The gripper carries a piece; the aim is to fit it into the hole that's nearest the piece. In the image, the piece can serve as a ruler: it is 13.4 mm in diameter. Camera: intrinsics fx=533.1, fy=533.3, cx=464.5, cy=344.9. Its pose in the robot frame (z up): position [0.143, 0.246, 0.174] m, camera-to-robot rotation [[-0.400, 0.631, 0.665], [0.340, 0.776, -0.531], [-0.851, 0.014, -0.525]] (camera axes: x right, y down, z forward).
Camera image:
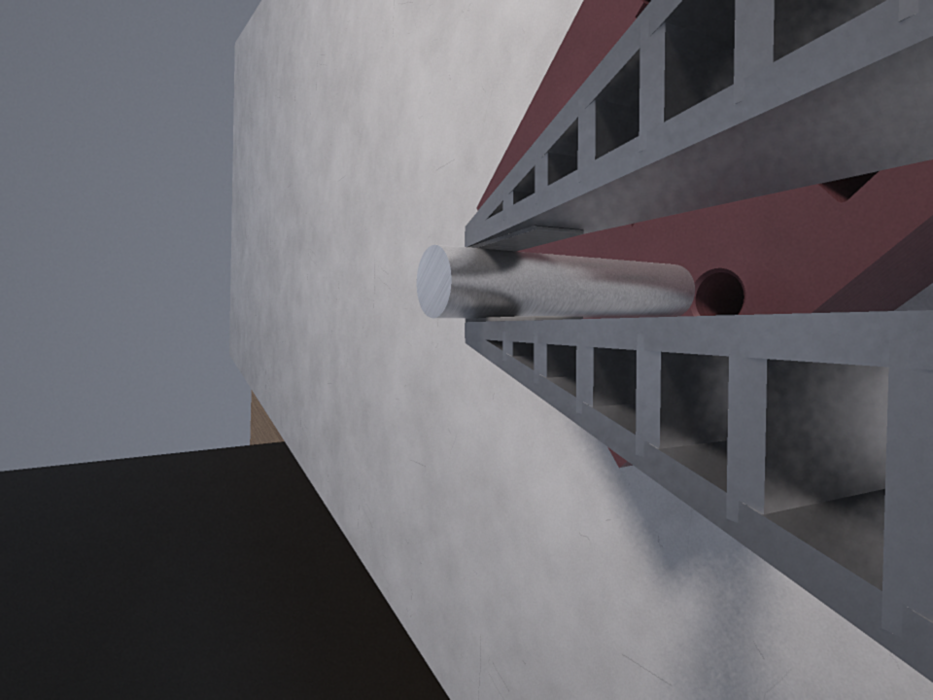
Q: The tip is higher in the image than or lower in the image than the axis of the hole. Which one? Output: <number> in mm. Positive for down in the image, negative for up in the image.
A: -1.1
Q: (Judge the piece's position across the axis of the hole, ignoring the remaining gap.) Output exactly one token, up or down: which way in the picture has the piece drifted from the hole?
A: up
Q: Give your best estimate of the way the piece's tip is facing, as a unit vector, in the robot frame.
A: [-0.01, -0.01, -1.00]
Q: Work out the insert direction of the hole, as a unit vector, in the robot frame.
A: [0.00, 0.00, -1.00]
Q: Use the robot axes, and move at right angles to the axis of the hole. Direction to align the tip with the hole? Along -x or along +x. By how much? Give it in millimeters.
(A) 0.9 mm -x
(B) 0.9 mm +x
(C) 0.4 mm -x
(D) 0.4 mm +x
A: B
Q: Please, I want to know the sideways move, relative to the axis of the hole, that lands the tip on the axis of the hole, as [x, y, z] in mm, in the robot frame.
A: [0.9, 0.7, 0.0]
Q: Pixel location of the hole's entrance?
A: [716, 298]
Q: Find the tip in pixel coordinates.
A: [671, 291]
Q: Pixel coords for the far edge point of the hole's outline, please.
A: [693, 297]
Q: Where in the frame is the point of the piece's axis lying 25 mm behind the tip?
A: [599, 288]
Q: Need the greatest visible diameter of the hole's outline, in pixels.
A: 53
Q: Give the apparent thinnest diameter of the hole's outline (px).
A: 48
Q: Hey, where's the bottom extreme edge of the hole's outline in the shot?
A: [713, 324]
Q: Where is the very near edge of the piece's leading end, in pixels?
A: [694, 292]
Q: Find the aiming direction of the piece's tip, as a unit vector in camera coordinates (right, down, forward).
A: [0.85, -0.03, 0.52]
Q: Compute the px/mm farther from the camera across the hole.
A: 3.4
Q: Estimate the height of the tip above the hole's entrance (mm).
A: 19.2
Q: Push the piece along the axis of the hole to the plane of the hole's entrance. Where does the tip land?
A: [717, 294]
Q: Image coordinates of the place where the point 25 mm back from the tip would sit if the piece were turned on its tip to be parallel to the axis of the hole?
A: [599, 287]
